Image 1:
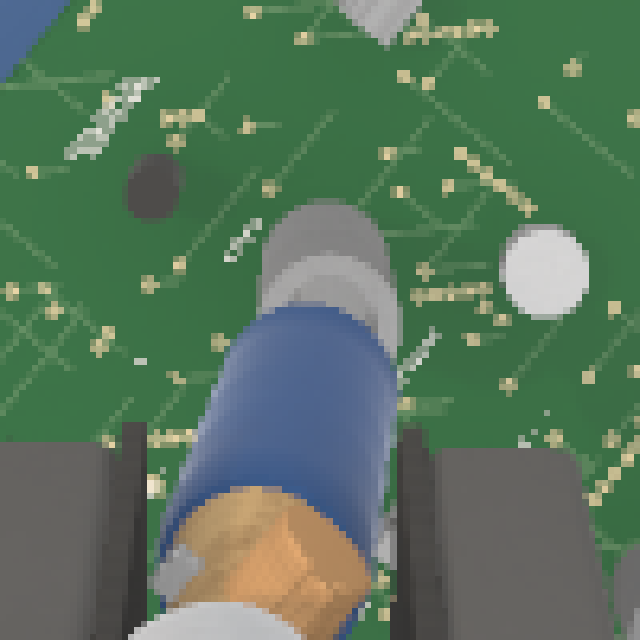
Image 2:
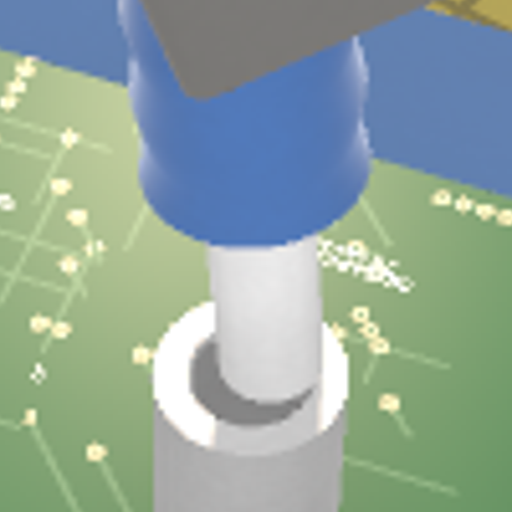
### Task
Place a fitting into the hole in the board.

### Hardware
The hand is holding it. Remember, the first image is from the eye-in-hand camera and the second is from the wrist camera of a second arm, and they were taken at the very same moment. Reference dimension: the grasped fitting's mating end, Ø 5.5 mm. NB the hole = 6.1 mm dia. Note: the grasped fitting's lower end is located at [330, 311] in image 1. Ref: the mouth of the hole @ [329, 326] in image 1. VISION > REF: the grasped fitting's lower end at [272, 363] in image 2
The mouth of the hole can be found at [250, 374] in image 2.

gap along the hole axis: 0 mm
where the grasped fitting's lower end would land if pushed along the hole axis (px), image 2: [271, 368]
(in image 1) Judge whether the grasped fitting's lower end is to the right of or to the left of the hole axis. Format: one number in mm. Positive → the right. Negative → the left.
0
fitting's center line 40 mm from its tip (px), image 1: [256, 591]
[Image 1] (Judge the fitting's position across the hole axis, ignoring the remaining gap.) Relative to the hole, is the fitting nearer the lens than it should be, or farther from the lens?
Nearer
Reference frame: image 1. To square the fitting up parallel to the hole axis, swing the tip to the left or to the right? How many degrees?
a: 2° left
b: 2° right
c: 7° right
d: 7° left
d
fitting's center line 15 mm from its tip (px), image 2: [254, 158]
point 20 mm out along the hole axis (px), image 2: [259, 123]
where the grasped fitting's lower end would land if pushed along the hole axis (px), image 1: [329, 309]
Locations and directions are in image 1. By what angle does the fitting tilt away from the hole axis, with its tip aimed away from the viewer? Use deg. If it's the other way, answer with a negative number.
-2
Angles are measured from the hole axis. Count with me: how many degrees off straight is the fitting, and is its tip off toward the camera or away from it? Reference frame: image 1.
2 degrees, toward the camera.
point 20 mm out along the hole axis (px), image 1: [336, 428]
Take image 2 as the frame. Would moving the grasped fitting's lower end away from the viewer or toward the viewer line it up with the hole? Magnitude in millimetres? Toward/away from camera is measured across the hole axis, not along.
0 mm
